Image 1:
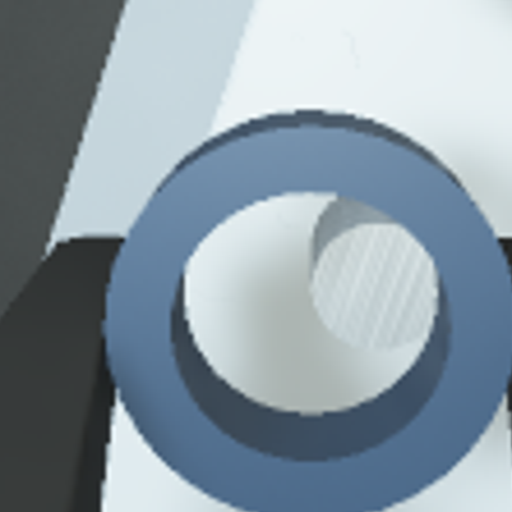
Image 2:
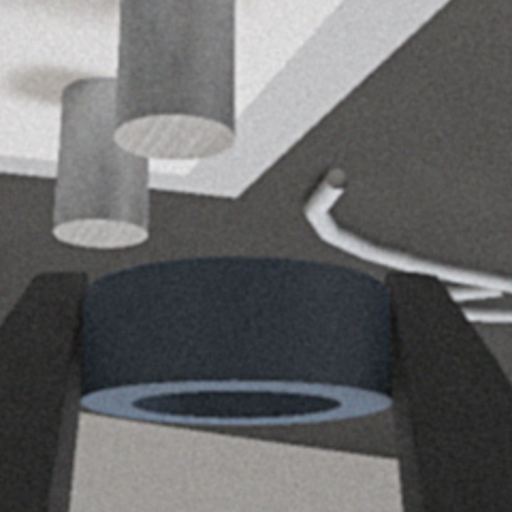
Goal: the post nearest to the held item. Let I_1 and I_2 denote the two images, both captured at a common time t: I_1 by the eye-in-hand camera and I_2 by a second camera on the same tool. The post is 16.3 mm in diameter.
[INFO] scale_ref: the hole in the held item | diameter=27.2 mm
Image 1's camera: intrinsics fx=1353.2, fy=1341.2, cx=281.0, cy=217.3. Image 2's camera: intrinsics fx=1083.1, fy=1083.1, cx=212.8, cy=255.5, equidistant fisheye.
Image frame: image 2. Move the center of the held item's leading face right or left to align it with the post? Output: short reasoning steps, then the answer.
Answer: Leading end at x=236, y=296, post at x=174, y=138
Gap along the axis ≈ 20.5 mm
Pushed straight on, it lands at x=236, y=150
Its miss has a component of 62.2 px right
Scale that way ≈ 7.39 px/mm
Offset = 62.2 / 7.39 = 8.4 mm
Answer: Left
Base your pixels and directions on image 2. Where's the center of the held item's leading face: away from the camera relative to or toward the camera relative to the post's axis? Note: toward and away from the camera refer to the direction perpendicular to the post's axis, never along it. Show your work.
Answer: Image 2: leading end at x=236, y=296, post at x=174, y=138
Image 1: leading end at x=310, y=293, post at x=378, y=287
Let g be the gap along the axis, d the offset away from image 2's camera, and s the offset to the right in image 2
s ≈ 8.4 mm
In image 2 it looks 20.5 mm out along the axis: 0.93 g + 0.37 d - 0.01 s = 20.5
In image 1 it looks -0.8 mm out along the axis: 0.24 g - 0.94 d - 0.23 s = -0.8
Solving: g = 20.5 mm, d = 4.0 mm
Answer: Away
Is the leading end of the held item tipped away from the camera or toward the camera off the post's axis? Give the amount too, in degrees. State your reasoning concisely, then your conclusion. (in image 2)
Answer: If it were straight, the held item would be seen about 76° from end-on
It's seen about 76° from end-on
Its rear end leans 76 - 76 = 0°
Answer: 0 degrees
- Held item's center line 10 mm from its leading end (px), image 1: x=310, y=317
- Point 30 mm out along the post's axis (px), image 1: x=392, y=357
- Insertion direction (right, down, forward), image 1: [0.02, -0.19, 0.98]
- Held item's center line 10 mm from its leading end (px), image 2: x=236, y=371
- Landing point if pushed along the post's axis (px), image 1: x=310, y=253
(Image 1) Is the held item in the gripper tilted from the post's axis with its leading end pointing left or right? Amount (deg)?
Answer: 0 degrees
